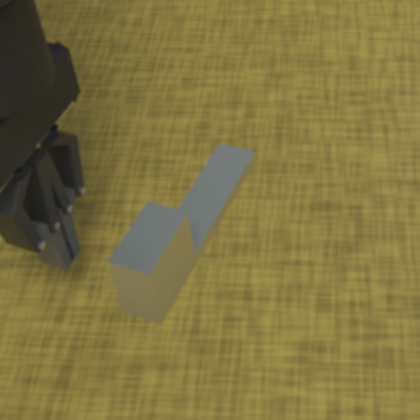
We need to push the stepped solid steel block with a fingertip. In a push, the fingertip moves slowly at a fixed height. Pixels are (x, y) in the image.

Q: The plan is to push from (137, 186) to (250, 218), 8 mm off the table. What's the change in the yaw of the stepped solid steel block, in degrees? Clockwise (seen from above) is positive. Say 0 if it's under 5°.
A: 43

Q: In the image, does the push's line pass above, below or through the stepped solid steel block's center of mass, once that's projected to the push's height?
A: Above it
